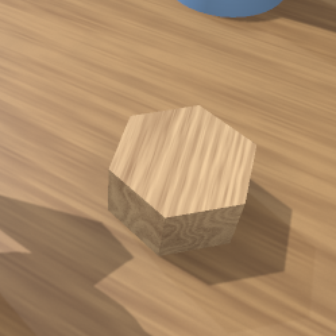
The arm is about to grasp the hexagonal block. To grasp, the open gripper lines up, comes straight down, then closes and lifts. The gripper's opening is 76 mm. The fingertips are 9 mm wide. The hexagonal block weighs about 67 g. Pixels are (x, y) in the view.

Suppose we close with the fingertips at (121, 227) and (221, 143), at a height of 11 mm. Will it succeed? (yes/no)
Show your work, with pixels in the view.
Way in: clear.
The fingers overlap it by 23 mm from their tips.
Width at the pads: 62 mm
Once gripped, the pads press on it head-on.
Weight: about 67 g
Center of mass: (179, 178), 2 mm horizontally from the middle of where it's gripped
The pads can hold that.
Answer: yes
